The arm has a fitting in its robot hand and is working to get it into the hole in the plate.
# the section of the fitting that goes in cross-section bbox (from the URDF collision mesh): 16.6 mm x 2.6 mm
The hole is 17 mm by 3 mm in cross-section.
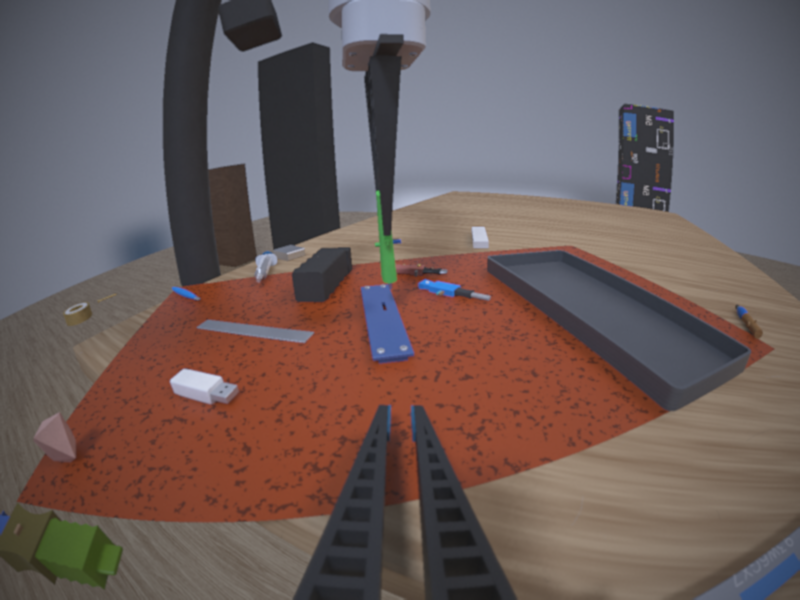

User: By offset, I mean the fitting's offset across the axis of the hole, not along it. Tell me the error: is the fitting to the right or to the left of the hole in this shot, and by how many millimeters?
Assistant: To the right, 5.2 millimeters
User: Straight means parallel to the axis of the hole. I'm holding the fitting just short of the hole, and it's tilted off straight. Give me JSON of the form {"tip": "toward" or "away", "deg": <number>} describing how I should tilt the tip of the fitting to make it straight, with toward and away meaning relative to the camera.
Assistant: {"tip": "toward", "deg": 9}
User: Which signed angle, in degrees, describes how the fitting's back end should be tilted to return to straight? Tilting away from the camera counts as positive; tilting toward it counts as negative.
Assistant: +9°
